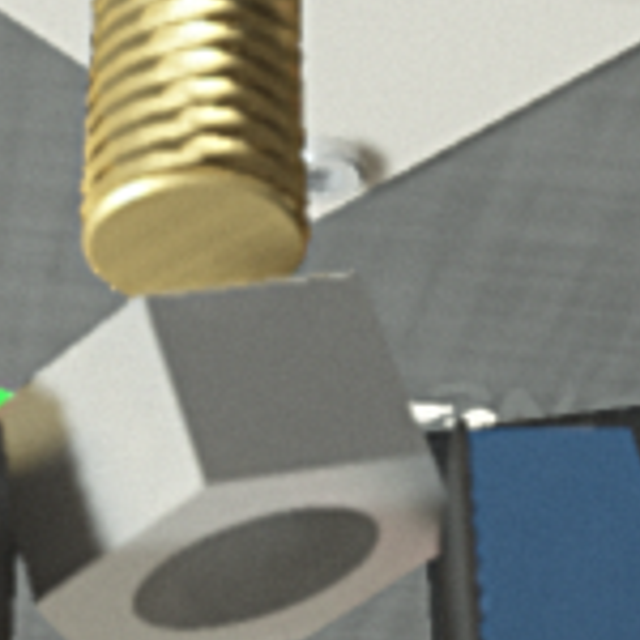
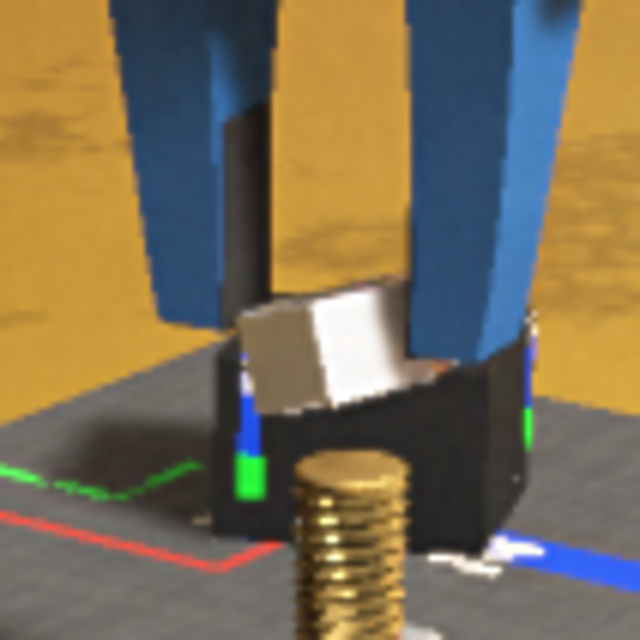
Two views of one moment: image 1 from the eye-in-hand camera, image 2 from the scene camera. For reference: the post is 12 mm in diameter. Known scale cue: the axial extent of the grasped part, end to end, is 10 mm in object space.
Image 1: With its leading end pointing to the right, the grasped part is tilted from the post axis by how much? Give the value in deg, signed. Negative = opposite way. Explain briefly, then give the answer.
Leading end at [195, 387]
10 mm back along its center line: [255, 566]
If it were straight, that would be at [194, 567]
The difference has a component of 61.9 px to the right
At about 21.23 px/mm, that's 61.9 / 21.23 = 2.9 mm
Its rear end leans asin(2.9 / 10) = 17° that way, so its leading end points to the left
So: -17
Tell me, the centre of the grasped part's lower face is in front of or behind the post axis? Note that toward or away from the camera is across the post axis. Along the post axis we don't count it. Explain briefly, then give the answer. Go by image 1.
Image 1: leading end at [195, 387], post at [195, 249]
Image 2: leading end at [357, 390], post at [351, 466]
Let g be the gap along the axis, d the offset away from image 1's camera, and s the offset to the right in image 1
s ≈ 0.0 mm
In image 1 it looks 6.9 mm out along the axis: 0.81 g + 0.59 d = 6.9
In image 2 it looks 0.5 mm across the axis (right is positive): 0.45 d - 0.89 s = 0.5
Solving: g = 7.7 mm, d = 1.1 mm
So: Behind
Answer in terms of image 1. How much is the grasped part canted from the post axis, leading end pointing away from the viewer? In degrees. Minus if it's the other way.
-5
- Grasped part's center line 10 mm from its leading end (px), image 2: [337, 293]
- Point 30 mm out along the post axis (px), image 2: [357, 176]
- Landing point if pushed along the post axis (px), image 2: [355, 463]
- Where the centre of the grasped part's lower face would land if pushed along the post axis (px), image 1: [196, 261]
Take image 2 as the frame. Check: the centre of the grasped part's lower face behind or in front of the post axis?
Behind
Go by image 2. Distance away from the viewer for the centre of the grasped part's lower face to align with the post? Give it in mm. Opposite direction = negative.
-1.0
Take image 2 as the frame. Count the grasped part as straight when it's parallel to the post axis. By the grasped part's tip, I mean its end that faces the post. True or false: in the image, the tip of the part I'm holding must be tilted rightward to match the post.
False
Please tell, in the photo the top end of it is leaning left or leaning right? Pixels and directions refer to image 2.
left
